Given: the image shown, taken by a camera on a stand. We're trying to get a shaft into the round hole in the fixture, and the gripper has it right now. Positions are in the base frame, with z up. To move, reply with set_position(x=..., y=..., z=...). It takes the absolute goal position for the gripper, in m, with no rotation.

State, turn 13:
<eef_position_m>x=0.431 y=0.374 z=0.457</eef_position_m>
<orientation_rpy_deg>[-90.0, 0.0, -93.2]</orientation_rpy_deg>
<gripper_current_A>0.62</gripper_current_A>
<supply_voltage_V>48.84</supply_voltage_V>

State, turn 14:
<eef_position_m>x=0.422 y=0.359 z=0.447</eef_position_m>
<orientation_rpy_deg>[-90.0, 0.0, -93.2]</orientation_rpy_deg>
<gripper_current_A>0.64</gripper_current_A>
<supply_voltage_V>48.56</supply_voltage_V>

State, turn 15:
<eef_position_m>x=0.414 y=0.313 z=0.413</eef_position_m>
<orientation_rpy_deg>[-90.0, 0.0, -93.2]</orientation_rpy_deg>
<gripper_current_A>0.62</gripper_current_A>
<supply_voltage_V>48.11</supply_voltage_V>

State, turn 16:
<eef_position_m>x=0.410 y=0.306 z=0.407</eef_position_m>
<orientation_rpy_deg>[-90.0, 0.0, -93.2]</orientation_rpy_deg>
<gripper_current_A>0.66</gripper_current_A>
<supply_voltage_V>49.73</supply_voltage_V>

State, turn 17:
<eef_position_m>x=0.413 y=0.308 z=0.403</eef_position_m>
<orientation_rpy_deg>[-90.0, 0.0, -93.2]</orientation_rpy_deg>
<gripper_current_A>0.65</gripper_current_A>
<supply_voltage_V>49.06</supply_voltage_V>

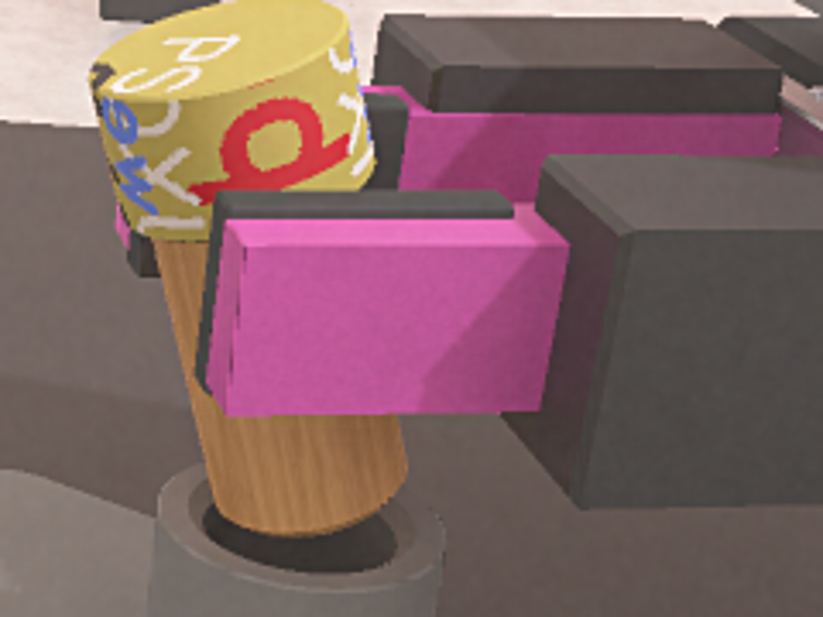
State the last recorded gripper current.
0.65 A
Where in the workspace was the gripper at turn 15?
x=0.414 y=0.313 z=0.413
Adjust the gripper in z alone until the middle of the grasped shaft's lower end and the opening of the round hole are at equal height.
set_position(x=0.413, y=0.308, z=0.400)
